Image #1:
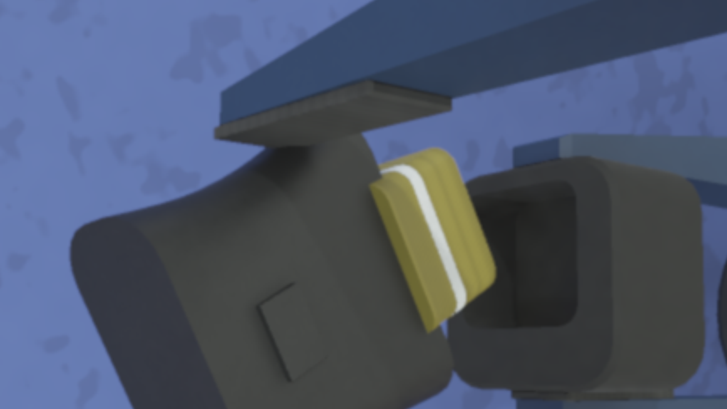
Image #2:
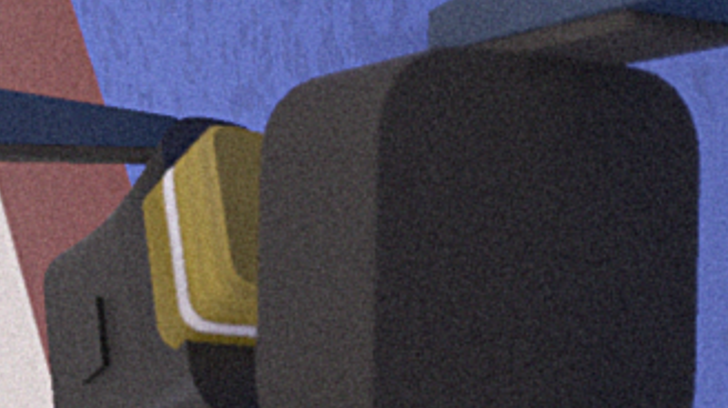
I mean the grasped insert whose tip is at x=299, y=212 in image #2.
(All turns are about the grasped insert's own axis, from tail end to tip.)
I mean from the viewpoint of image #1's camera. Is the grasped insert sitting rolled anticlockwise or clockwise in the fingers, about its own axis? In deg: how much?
Anticlockwise, 8 deg
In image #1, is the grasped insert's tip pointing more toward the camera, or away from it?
Away
